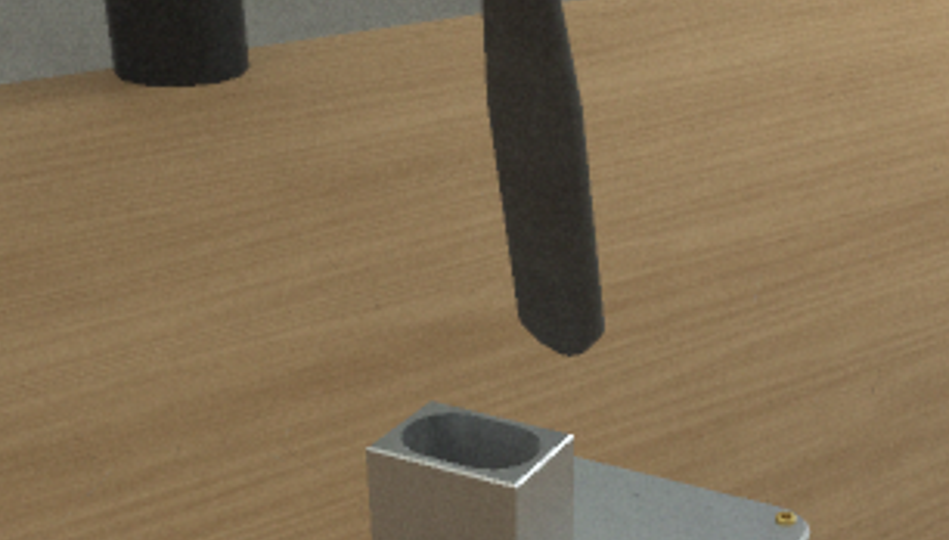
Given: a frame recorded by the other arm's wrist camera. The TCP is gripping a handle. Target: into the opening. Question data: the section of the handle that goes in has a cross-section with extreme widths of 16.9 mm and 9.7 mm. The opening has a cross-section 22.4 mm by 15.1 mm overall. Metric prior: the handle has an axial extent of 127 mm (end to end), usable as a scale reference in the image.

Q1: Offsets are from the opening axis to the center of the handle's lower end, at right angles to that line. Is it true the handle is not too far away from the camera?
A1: No

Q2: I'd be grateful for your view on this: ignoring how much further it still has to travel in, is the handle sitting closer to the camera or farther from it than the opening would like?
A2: farther

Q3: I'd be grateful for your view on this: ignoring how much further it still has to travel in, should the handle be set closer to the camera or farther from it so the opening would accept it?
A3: closer

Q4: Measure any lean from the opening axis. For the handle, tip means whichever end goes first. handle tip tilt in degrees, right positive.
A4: 7

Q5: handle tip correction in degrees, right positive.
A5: -7

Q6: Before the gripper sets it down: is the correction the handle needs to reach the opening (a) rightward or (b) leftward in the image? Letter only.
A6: b

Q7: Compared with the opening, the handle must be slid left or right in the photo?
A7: Left

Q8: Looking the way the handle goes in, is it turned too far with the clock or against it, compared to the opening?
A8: With it

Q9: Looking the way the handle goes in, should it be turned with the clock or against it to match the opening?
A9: Against it

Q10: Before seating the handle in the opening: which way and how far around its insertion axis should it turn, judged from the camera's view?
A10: counterclockwise 21°

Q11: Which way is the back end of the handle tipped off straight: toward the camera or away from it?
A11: The back end is tipped toward the camera.
